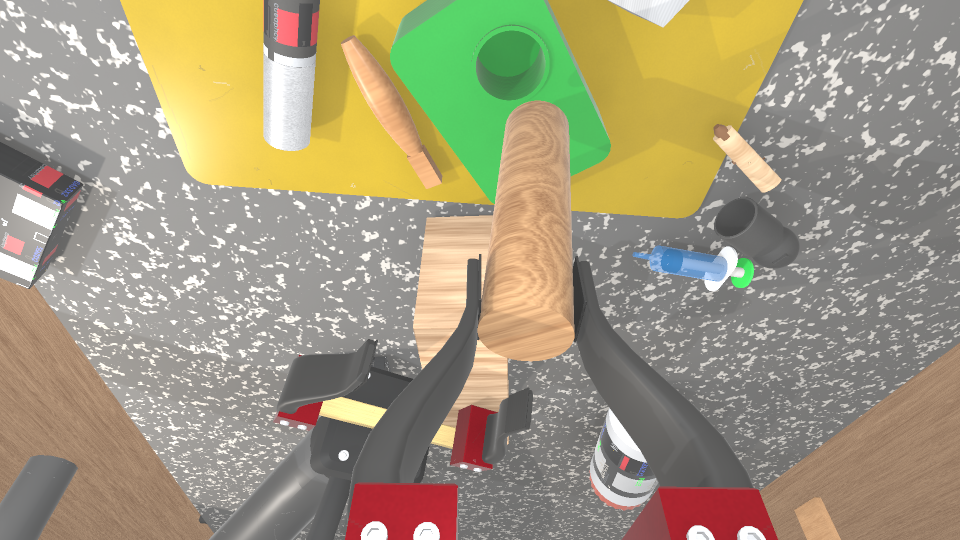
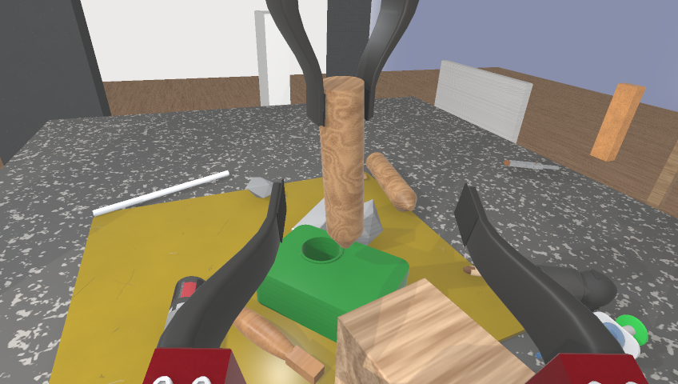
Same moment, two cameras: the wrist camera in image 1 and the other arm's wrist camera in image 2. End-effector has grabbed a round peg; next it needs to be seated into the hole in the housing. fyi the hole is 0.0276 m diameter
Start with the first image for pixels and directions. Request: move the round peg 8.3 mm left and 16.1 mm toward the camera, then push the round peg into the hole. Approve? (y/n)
No. Swing the round peg's rear end 7 deg right, pivoting on its tip. Then make that move, and slide it straight in.
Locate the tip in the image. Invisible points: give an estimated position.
(537, 110)
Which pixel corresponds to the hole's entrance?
(510, 67)
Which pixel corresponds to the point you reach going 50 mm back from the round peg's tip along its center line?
(533, 186)
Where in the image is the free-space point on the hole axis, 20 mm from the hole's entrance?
(512, 89)
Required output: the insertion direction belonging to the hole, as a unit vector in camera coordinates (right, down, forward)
[0.00, -0.70, 0.71]
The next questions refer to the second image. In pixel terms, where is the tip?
(345, 245)
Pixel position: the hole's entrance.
(321, 248)
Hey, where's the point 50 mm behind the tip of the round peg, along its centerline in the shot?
(343, 183)
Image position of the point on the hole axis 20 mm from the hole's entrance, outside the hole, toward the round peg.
(321, 224)
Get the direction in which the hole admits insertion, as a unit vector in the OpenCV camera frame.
[-0.04, 0.88, 0.48]
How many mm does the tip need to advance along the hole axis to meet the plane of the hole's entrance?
8.4 mm
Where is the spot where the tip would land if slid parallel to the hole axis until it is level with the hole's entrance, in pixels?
(345, 255)
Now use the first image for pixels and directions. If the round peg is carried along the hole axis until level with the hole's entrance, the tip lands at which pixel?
(536, 101)
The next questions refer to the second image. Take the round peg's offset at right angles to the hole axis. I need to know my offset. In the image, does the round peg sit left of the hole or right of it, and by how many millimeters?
Right of it, 16.8 mm
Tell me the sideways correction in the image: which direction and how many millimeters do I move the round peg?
Left, 16.8 mm
